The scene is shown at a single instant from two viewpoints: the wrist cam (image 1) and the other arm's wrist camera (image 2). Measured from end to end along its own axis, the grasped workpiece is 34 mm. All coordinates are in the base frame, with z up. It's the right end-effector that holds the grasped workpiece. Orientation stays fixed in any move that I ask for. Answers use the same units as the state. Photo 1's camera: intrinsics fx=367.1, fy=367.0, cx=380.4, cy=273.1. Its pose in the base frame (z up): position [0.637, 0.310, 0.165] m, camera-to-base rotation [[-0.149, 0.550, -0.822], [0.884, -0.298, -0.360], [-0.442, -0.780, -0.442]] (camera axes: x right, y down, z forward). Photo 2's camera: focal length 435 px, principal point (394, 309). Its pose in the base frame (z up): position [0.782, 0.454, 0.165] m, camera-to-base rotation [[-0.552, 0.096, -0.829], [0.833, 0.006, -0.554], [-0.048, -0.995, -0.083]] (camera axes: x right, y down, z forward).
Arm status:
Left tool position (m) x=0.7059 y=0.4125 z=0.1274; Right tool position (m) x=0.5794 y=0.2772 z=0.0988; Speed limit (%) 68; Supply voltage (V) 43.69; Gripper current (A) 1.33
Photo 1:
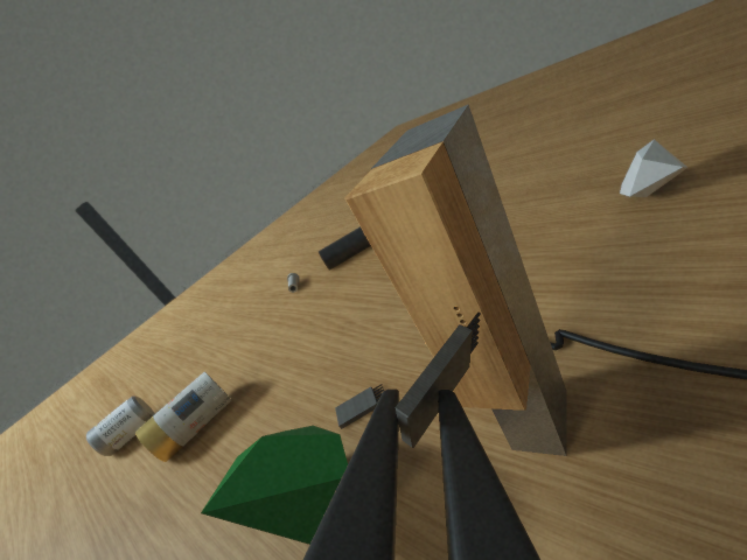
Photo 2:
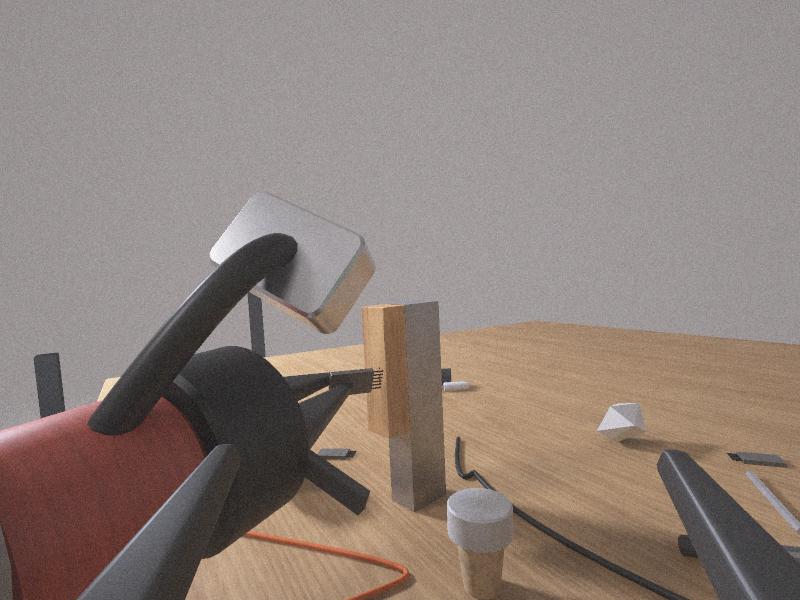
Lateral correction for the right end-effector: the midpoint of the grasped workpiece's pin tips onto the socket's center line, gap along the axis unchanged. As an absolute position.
x=0.5783 y=0.2730 z=0.0987

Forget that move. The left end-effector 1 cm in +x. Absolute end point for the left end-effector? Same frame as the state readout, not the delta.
x=0.7159 y=0.4125 z=0.1274

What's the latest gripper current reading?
1.33 A
